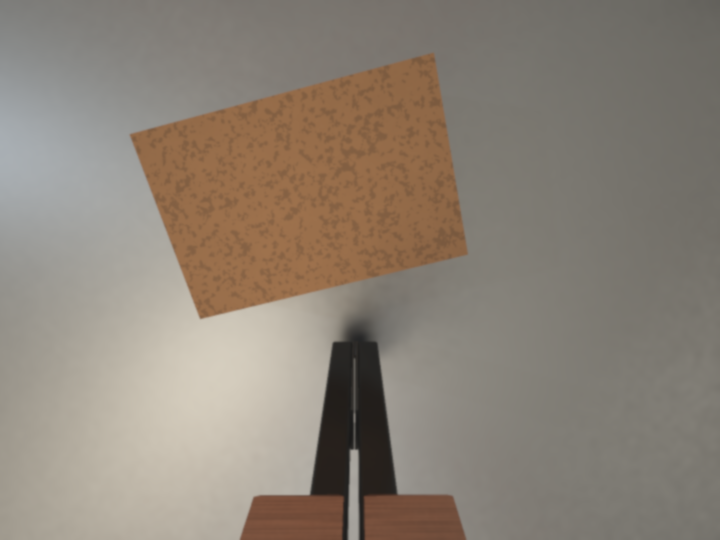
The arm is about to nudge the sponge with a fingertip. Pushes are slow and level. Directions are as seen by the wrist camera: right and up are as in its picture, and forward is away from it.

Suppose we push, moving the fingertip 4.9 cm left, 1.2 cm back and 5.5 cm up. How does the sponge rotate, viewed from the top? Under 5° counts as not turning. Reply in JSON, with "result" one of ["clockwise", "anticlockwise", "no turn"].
{"result": "clockwise"}

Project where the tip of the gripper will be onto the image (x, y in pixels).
[226, 222]
